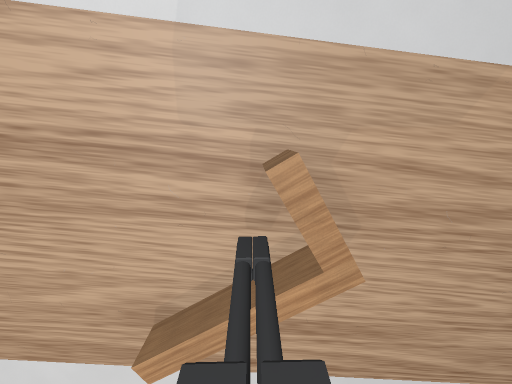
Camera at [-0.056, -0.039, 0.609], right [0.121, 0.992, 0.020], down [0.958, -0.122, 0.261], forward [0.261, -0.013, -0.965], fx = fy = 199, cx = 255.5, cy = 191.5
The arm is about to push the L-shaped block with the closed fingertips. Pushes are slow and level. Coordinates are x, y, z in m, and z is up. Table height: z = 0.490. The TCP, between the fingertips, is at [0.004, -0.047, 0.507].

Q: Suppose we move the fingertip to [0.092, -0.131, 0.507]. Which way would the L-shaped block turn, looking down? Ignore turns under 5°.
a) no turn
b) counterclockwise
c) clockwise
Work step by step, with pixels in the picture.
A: The push goes from [252, 246] to [148, 373].
In the picture, it goes mostly down.
The center of mass is at [259, 279].
The push's line passes left of the center of mass.
Pushing down, left of the center of mass, turns it counterclockwise.
Answer: b

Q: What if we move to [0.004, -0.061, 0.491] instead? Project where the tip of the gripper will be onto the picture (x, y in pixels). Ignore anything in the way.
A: [230, 236]

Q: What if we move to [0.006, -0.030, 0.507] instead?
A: [282, 246]

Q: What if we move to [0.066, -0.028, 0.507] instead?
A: [292, 327]

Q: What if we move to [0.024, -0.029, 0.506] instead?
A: [285, 272]
